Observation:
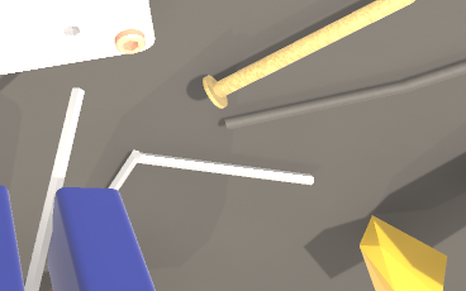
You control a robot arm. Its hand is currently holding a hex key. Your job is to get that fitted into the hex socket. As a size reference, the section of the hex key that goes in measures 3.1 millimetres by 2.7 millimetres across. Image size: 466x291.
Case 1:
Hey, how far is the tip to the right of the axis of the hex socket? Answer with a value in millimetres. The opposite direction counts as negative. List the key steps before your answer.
Tip at [78, 90], hex socket at [72, 32]
Gap along the axis ≈ 13.5 mm
Pushed straight in, it lands at [71, 43]
Its miss has a component of 1.8 px left
Scale that way ≈ 4.48 px/mm
Offset = 1.8 / 4.48 = 0.4 mm
=> -0.4

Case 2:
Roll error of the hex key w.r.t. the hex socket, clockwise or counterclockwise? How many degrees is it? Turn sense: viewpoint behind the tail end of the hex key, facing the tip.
Can't tell exactly from this view: somewhere between 39 degrees clockwise and 5 degrees clockwise. A closer look or another angle would help.

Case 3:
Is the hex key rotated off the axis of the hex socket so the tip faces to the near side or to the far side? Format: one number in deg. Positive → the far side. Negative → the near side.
-7

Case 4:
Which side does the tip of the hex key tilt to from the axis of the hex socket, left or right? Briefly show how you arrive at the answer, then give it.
Tip at [78, 90]
30 mm back along its center line: [47, 219]
If it were straight, that would be at [95, 215]
The difference has a component of 48.1 px left
At about 5.18 px/mm, that's 48.1 / 5.18 = 9.3 mm
Its tail end leans asin(9.3 / 30) = 18° that way, so its tip points right
=> right

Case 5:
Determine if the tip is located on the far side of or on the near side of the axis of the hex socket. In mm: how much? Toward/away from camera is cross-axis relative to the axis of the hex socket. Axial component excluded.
3.9 mm to the far side

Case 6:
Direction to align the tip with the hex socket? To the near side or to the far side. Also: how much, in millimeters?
3.9 mm to the near side
